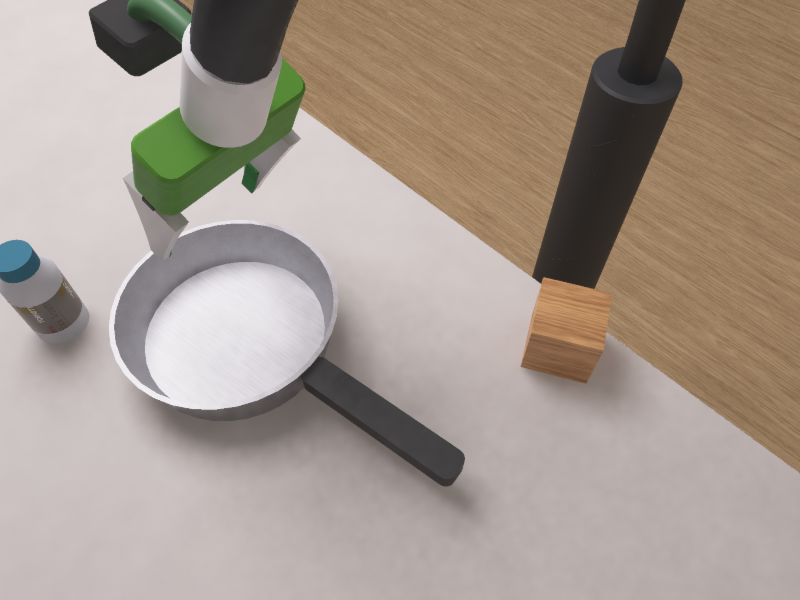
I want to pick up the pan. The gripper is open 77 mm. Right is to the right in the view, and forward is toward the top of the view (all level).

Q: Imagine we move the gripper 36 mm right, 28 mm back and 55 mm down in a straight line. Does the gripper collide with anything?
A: Yes
